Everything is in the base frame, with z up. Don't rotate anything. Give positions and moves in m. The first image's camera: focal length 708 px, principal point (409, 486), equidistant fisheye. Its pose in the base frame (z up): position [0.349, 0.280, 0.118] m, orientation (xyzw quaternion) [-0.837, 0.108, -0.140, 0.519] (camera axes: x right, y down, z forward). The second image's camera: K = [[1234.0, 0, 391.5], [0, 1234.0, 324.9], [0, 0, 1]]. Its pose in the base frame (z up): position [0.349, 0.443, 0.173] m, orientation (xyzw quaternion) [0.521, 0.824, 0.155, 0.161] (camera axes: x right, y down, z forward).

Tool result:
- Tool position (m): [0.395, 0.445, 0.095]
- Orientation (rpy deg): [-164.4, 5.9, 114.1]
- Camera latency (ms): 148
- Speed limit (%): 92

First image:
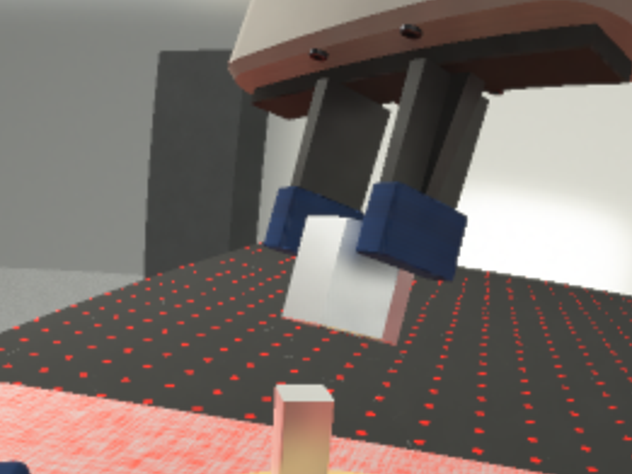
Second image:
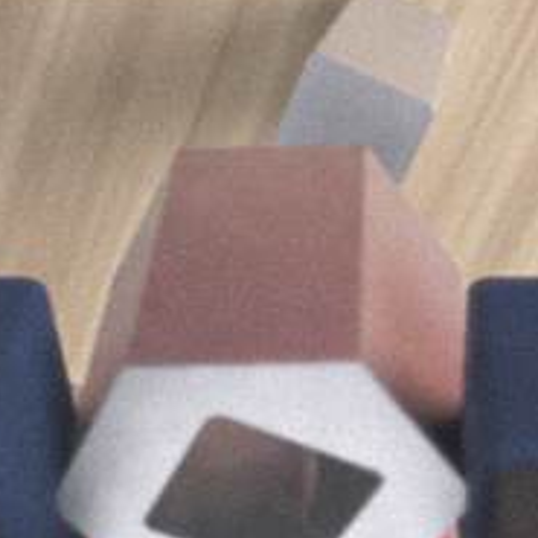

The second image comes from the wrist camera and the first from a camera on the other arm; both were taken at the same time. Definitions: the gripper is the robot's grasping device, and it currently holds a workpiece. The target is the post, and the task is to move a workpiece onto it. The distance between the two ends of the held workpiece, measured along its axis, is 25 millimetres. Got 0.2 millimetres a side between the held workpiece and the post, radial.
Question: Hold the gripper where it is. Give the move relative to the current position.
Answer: [0.000, 0.000, 0.000]
